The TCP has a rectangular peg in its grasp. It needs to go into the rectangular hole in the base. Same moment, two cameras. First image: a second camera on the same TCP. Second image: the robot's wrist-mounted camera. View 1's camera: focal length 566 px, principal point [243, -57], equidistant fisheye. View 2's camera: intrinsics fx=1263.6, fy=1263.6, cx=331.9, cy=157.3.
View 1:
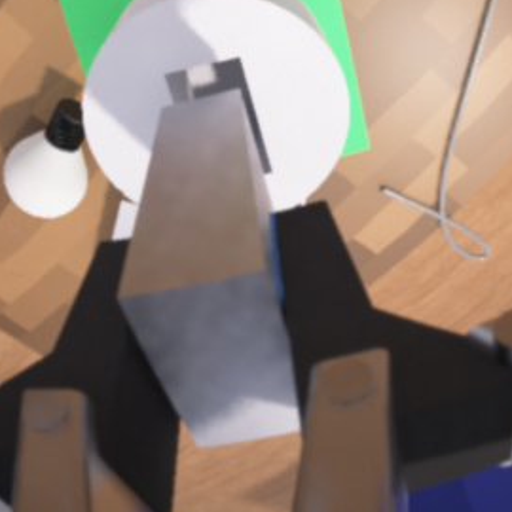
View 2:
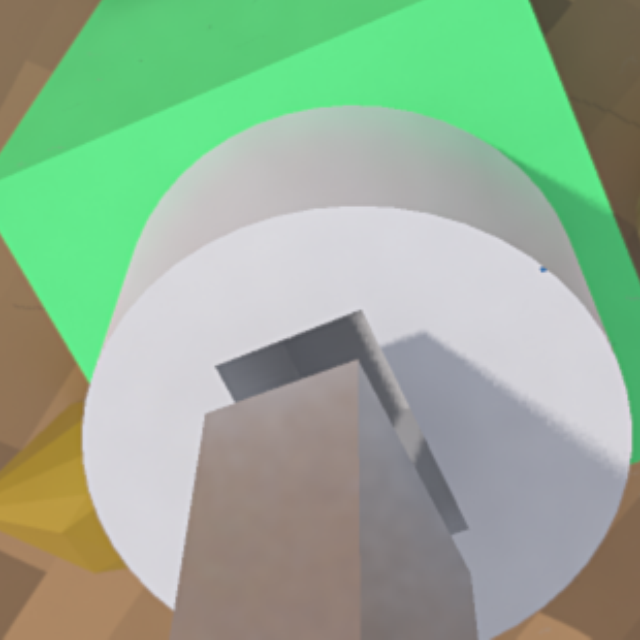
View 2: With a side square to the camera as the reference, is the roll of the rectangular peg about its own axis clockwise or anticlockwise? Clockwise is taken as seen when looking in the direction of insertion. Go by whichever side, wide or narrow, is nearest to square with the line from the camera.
Anticlockwise
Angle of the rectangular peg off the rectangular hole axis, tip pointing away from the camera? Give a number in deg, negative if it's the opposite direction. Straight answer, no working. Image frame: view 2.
-5
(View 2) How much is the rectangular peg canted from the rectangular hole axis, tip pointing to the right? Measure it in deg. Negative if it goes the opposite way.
+1
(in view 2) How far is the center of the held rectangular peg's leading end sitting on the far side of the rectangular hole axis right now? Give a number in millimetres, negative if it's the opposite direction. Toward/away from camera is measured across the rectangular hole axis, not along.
-2.3
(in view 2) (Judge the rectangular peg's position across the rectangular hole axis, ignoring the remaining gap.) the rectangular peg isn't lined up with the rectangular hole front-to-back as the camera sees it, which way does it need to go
back, away from the camera
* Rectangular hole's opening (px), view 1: [220, 126]
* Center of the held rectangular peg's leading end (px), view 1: [220, 162]
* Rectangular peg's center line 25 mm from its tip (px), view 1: [222, 230]
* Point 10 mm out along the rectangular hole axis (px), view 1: [220, 149]
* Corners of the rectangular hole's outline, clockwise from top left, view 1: [163, 74], [240, 56], [273, 172], [202, 188]
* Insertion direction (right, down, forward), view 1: [-0.03, -0.16, 0.99]
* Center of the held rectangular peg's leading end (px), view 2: [342, 496]
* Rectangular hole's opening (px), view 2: [345, 449]
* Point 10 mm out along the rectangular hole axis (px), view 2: [346, 510]
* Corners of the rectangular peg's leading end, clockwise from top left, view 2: [205, 413], [357, 359], [470, 573], [329, 617]
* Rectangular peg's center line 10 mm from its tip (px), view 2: [342, 574]
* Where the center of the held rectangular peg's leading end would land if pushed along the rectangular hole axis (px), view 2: [342, 431]
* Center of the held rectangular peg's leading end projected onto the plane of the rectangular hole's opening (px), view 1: [220, 135]
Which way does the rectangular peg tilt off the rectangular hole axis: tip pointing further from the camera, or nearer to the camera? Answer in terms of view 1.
Further
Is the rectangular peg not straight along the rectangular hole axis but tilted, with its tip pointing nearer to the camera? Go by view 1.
No
